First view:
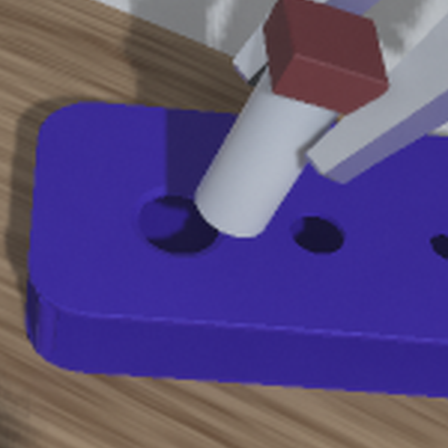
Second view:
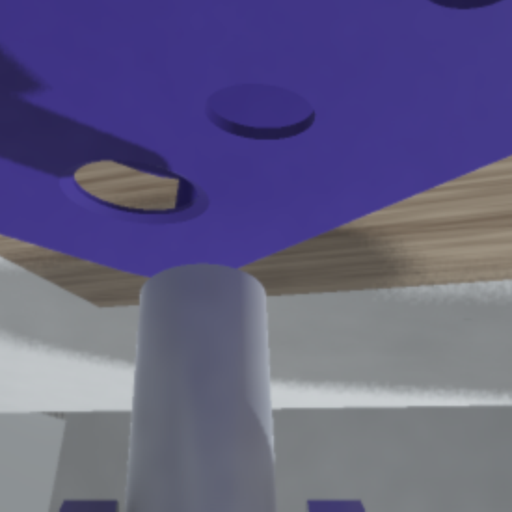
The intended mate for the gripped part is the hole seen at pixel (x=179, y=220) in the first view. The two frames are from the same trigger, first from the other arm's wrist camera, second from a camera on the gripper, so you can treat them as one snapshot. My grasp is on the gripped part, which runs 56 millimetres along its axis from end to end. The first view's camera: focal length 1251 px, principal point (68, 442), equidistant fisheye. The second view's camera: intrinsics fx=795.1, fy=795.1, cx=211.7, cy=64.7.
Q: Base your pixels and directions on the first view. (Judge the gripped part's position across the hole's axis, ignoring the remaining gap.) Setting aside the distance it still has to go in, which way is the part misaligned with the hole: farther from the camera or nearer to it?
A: Nearer
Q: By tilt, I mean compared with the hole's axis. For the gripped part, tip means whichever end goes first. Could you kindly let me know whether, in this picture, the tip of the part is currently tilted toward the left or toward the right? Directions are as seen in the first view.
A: The tip is tilted toward the left.
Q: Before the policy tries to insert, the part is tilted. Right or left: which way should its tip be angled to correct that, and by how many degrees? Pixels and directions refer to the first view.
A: Right, 13 degrees
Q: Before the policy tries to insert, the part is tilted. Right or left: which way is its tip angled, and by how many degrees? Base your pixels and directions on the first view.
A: Left, 13 degrees
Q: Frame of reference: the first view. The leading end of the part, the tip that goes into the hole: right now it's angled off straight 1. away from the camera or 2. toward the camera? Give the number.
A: 2
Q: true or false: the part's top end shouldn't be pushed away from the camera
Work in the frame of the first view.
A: true
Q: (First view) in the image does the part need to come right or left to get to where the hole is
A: left
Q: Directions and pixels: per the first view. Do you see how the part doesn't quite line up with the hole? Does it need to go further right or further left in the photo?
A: It needs to go further left.
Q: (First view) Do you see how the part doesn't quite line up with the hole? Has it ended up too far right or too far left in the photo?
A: It's ended up too far right.
